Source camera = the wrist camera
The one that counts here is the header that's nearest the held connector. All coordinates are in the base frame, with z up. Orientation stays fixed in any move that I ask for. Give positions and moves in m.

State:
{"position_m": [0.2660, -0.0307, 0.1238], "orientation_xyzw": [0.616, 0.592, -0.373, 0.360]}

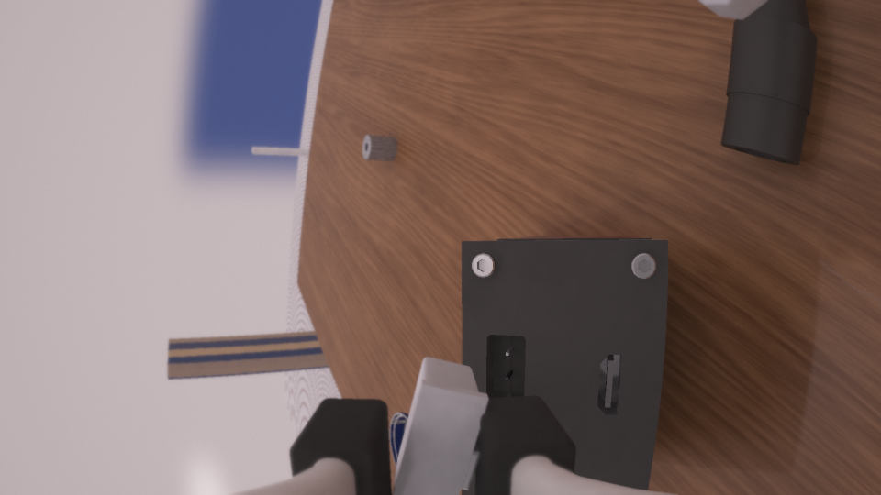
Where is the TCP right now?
[0.2660, -0.0307, 0.1238]
